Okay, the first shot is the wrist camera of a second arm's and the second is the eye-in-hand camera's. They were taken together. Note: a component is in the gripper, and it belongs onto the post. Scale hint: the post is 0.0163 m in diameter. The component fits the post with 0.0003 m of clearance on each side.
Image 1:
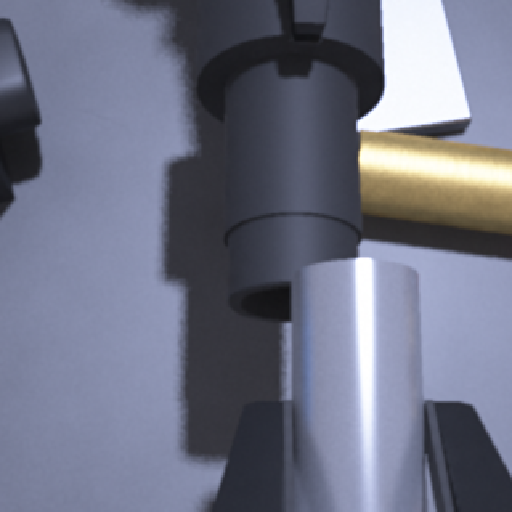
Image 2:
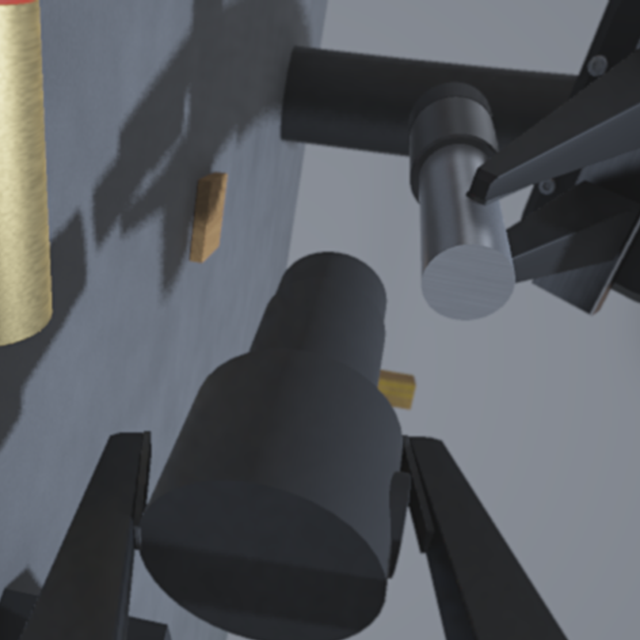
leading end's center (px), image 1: (293, 304)
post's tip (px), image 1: (354, 277)
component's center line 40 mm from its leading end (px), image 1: (290, 78)
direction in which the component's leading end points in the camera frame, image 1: [0.01, 0.96, -0.30]
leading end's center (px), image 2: (331, 298)
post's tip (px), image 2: (467, 283)
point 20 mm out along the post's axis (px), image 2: (474, 349)
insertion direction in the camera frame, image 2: [0.20, -0.61, 0.77]
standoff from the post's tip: 2.4 mm
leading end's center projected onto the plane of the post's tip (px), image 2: (332, 291)
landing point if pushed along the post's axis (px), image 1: (293, 319)
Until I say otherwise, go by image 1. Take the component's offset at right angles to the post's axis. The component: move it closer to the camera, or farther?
Closer
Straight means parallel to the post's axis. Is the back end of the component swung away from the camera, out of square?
Yes
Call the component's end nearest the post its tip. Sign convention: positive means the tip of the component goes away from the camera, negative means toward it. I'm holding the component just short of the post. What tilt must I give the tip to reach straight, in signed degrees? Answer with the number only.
4
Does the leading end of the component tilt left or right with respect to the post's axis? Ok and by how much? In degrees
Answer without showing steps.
right, 1 degree
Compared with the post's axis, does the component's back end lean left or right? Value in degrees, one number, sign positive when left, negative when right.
+1
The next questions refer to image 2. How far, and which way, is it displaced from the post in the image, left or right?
24.5 mm left
